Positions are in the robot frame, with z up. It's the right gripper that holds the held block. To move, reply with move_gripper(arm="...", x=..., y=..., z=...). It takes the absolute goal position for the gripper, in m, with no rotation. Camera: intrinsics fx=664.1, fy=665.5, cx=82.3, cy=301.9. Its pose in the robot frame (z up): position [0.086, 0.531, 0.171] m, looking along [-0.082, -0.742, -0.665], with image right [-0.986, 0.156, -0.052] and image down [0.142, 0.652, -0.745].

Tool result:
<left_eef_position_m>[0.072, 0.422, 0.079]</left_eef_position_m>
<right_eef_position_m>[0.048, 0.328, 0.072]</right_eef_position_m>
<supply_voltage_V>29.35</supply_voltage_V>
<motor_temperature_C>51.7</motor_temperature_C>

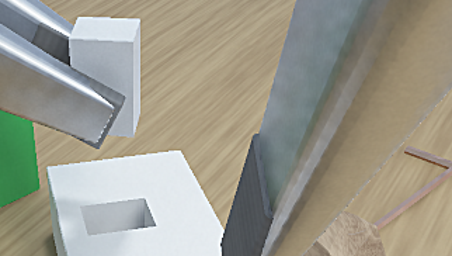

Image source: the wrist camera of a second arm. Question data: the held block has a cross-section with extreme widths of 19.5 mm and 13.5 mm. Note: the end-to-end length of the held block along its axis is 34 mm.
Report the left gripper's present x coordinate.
0.072 m

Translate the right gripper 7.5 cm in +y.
move_gripper(arm="right", x=0.048, y=0.403, z=0.072)
